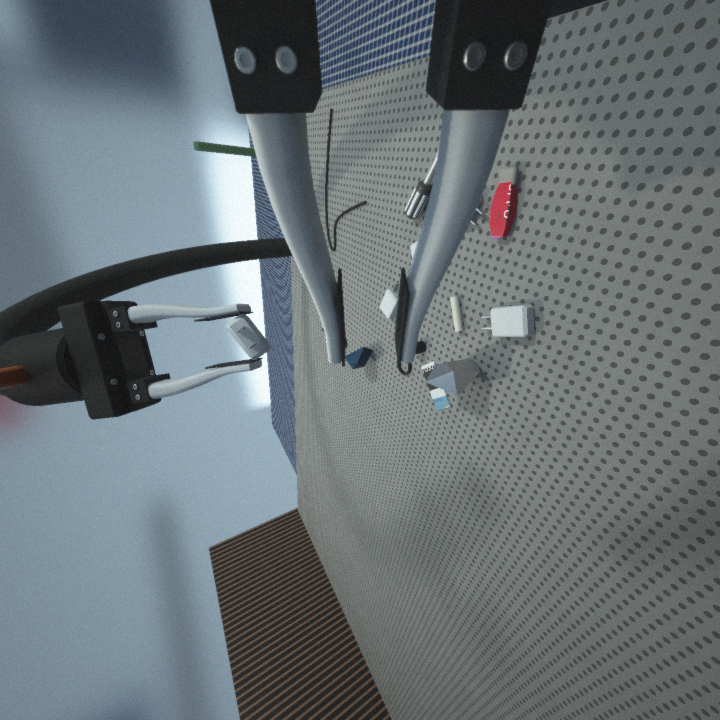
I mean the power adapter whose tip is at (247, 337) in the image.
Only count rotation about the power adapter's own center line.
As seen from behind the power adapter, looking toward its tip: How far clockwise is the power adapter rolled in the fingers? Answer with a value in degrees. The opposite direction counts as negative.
+26

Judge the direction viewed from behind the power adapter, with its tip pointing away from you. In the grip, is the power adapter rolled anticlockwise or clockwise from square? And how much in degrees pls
26° clockwise

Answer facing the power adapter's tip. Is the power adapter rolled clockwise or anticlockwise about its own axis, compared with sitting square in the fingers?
Anticlockwise

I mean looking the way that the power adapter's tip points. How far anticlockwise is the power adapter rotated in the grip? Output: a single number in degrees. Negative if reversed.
-26
